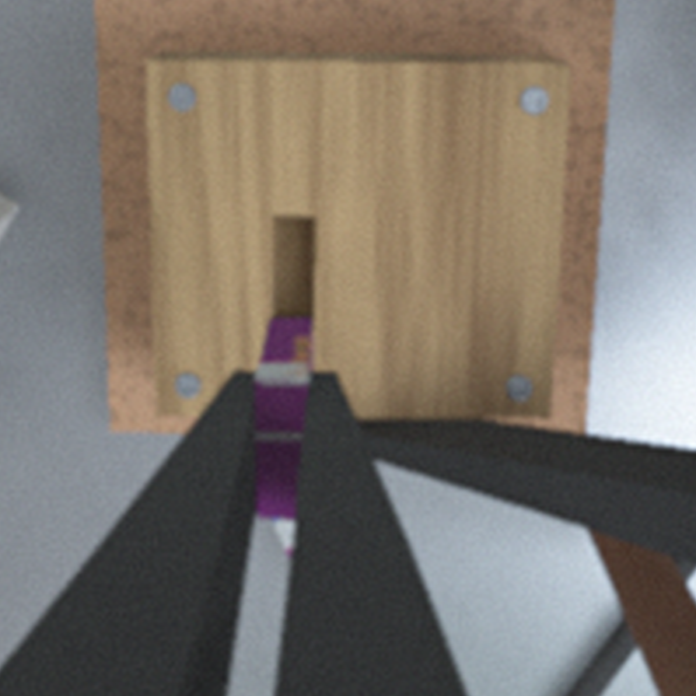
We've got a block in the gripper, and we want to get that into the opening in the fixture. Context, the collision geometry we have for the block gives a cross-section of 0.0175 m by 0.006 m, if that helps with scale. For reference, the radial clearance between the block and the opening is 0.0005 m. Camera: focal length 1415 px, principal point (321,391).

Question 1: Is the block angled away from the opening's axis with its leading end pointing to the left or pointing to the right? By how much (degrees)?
1 deg right
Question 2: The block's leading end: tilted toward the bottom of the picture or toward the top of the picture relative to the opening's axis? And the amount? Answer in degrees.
1 deg up
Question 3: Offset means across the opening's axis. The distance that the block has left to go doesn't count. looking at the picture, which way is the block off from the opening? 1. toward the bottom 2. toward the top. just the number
1
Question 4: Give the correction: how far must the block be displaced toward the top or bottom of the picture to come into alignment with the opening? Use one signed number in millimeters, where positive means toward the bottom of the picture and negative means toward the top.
-6.5 mm
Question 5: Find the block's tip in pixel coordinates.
(291,380)
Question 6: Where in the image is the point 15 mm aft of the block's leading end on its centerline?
(286,416)
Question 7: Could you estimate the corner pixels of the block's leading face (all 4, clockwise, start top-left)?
(268,317), (313,318), (312,441), (269,441)
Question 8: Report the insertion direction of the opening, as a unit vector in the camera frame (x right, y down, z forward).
[0.00, -0.29, 0.96]
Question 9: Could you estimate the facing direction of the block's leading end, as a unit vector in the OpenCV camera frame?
[0.02, -0.30, 0.95]
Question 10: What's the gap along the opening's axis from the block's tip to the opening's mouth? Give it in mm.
Unclear when looking along the axis: roughly 32 to 55 mm. A look from the side would help.
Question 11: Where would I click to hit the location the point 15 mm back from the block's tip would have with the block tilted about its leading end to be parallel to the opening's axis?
(288,414)
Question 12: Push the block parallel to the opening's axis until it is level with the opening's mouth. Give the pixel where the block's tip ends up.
(295,312)
